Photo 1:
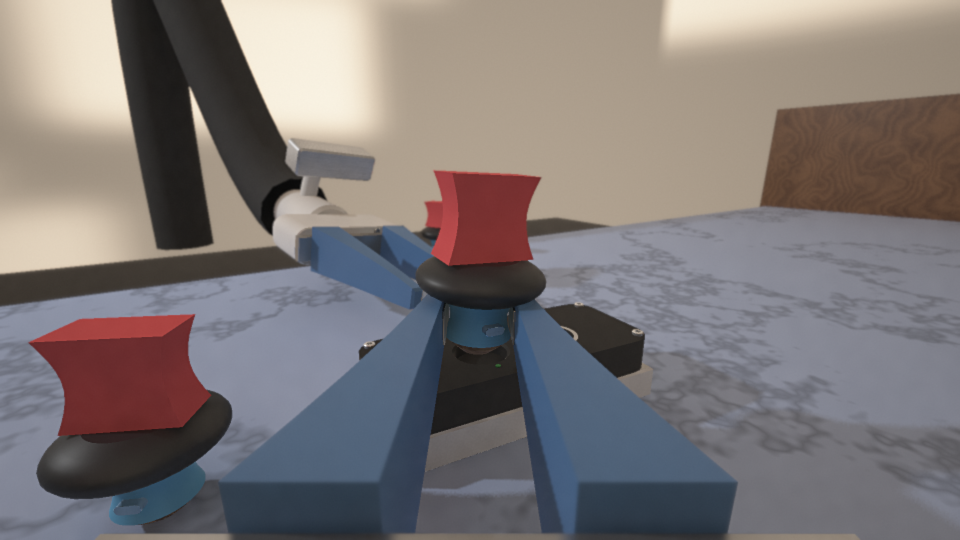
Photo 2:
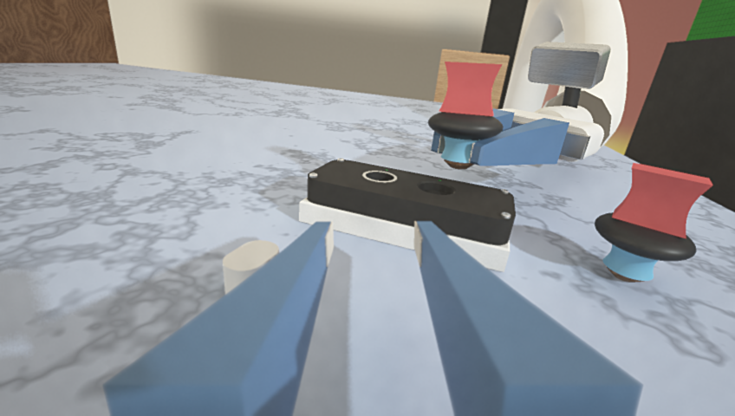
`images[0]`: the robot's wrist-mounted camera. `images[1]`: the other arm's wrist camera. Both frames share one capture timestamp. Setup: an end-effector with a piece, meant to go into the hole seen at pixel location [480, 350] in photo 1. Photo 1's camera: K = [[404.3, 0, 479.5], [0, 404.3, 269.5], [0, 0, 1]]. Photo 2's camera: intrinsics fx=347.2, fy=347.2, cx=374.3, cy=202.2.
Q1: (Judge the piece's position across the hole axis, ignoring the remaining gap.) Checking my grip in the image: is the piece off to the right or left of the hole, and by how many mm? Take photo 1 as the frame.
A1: Left, 1.8 mm
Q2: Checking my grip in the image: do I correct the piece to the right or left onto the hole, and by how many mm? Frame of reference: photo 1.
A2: Right, 1.8 mm
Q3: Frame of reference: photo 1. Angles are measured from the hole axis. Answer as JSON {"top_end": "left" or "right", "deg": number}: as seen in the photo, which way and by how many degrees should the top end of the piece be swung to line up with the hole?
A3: {"top_end": "left", "deg": 3.3}
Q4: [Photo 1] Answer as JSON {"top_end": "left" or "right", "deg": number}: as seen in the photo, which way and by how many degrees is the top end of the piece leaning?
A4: {"top_end": "right", "deg": 3.3}
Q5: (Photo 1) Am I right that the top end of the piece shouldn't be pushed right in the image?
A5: Yes
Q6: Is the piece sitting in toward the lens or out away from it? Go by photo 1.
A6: in
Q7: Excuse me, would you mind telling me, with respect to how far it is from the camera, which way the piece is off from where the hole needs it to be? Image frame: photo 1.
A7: Too near the camera
